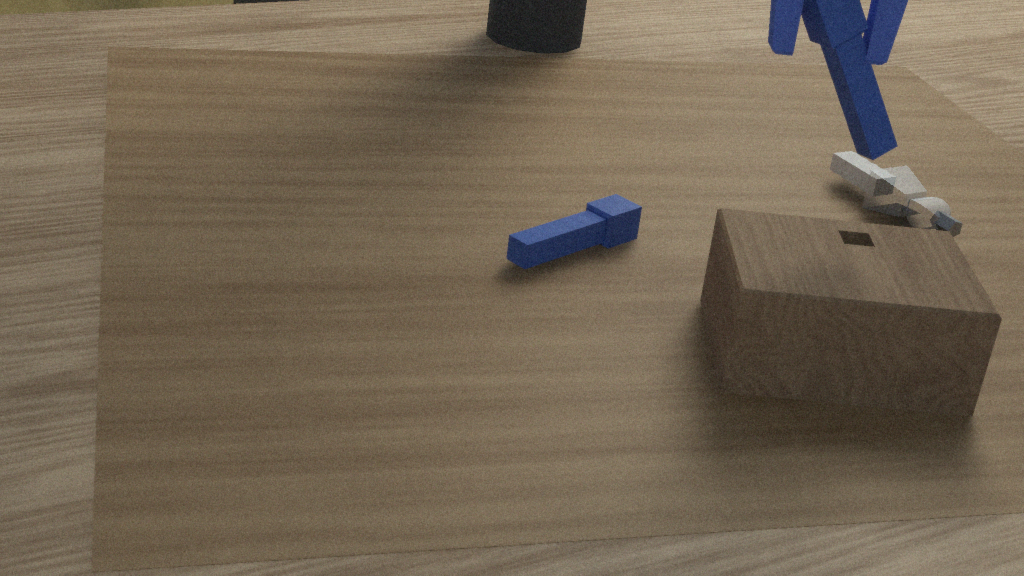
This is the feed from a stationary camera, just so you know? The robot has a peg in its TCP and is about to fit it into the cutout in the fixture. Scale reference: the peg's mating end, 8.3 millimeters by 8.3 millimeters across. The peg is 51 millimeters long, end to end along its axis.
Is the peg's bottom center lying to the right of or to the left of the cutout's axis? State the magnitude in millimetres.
Left, 0.1 mm
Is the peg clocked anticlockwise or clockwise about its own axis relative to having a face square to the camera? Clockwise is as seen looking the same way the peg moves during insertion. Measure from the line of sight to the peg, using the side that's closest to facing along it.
Anticlockwise
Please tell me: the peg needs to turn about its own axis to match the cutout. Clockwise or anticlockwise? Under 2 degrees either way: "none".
Clockwise
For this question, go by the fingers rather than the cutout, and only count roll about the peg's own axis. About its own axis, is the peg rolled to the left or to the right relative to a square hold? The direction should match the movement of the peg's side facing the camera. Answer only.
Right
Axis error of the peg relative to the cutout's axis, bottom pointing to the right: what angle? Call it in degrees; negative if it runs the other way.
27.7
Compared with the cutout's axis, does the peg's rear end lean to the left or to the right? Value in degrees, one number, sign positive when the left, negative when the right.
27.7
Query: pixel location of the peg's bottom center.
(877, 149)
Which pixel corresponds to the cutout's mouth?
(856, 238)
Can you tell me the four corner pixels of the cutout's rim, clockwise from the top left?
(838, 230), (868, 233), (875, 246), (844, 243)
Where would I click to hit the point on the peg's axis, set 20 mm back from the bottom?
(856, 87)
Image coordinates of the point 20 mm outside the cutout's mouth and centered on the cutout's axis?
(871, 174)
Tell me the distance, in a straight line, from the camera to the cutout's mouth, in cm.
42.5 cm
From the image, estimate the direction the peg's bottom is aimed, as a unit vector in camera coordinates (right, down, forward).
[0.39, 0.81, 0.43]
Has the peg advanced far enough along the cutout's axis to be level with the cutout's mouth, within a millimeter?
No
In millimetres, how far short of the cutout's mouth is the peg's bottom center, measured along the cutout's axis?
27.6 mm
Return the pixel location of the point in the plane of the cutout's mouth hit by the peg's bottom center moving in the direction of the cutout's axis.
(856, 238)
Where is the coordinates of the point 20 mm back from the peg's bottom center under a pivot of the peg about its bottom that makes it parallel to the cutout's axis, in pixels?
(893, 82)
